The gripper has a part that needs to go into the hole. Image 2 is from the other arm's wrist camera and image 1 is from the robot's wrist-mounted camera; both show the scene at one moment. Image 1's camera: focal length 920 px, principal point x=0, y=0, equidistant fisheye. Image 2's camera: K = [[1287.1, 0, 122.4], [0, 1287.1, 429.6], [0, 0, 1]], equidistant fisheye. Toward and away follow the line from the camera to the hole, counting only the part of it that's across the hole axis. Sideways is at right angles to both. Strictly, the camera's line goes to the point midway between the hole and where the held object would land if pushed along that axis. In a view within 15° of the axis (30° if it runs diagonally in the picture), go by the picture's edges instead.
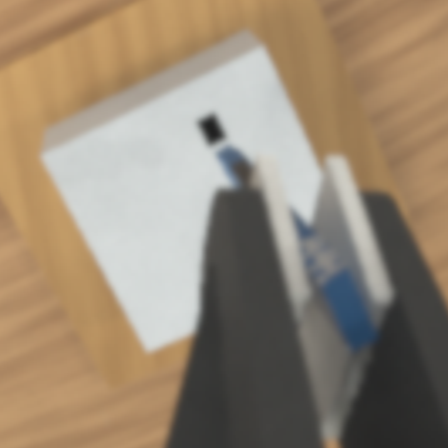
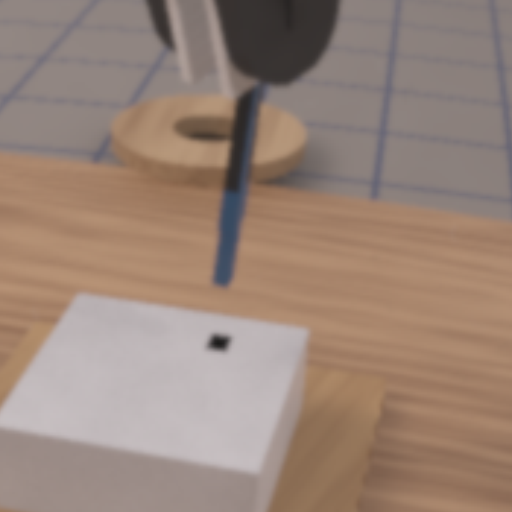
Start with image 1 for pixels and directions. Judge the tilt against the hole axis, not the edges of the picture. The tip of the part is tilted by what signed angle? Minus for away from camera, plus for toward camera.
-5°

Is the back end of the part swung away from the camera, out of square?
No

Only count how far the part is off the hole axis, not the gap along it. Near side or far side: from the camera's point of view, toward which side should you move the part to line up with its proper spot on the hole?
Near side

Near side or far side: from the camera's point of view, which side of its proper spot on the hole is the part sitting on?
Far side

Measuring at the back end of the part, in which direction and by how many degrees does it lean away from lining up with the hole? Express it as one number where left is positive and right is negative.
-4°

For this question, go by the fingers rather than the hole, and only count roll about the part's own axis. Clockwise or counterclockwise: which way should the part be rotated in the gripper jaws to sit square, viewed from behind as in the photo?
Clockwise
